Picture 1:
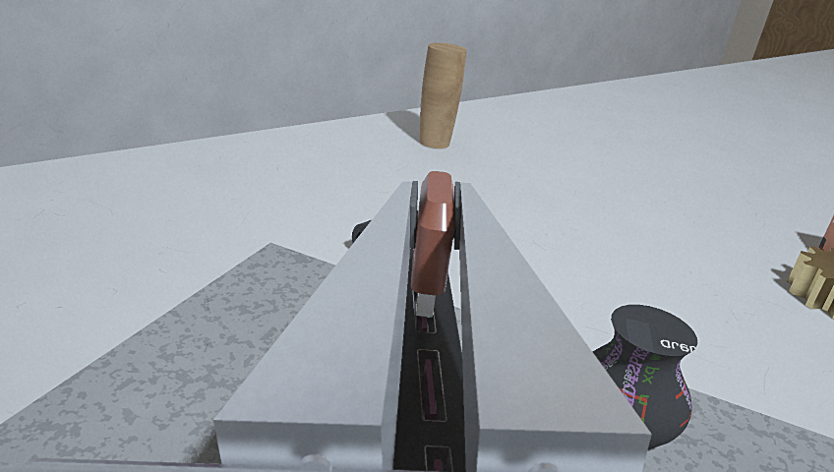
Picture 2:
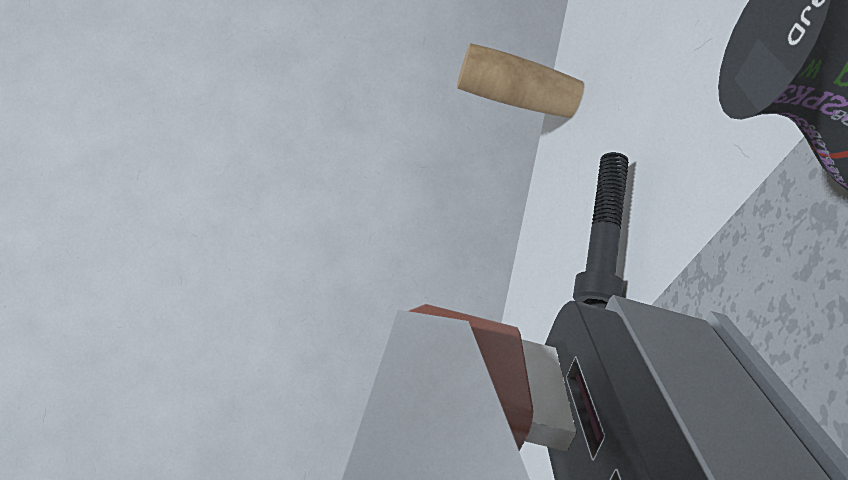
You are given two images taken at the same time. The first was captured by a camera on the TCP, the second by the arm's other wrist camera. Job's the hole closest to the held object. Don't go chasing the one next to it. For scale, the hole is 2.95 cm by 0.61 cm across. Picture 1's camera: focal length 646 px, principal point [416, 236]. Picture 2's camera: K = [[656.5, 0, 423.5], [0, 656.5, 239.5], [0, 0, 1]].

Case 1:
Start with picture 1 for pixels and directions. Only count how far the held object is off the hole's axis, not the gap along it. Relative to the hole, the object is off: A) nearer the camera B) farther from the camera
B
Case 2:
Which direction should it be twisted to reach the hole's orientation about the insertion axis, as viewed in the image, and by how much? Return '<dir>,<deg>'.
counterclockwise,5
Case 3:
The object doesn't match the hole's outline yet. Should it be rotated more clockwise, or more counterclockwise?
It should be rotated more counterclockwise.
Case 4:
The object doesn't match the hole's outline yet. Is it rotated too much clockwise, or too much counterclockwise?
It's rotated too much clockwise.
